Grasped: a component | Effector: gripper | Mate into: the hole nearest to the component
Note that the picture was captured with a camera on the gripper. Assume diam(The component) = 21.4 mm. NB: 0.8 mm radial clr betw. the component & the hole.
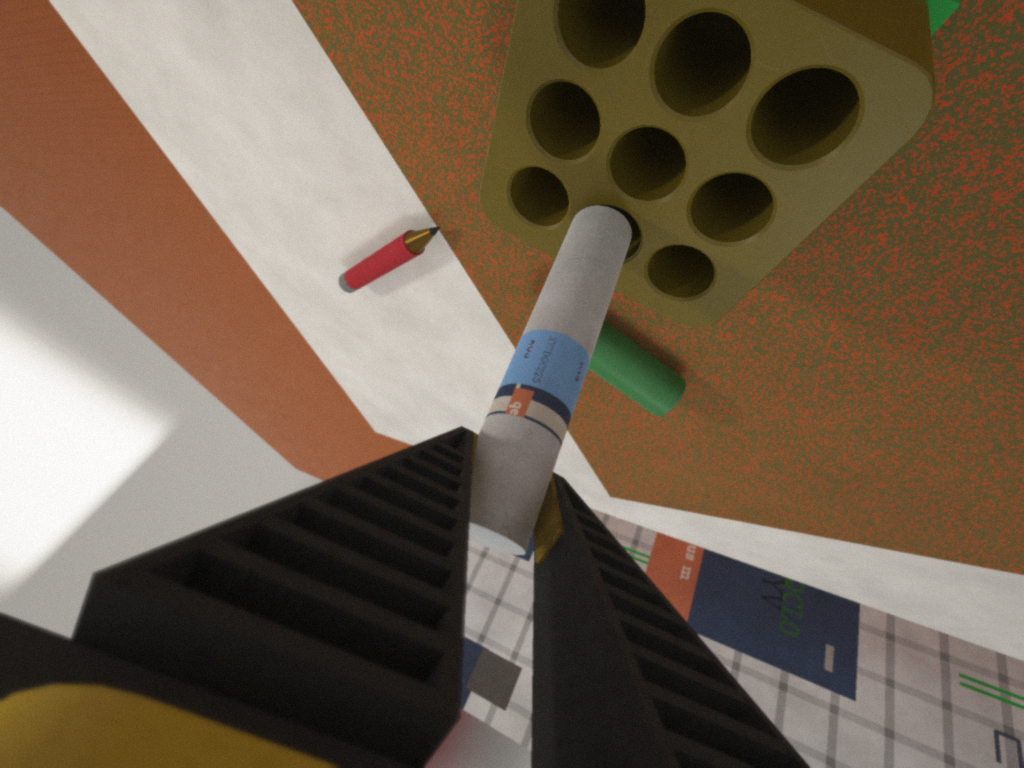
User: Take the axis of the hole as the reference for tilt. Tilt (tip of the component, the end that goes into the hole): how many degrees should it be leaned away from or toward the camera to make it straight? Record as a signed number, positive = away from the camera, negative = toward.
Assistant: 2°

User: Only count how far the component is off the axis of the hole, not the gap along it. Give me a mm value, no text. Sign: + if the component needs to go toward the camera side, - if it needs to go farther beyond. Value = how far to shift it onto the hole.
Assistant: -3

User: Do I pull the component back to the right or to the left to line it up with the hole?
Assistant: right

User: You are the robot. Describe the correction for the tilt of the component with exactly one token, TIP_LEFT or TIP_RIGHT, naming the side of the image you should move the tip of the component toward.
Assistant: TIP_RIGHT
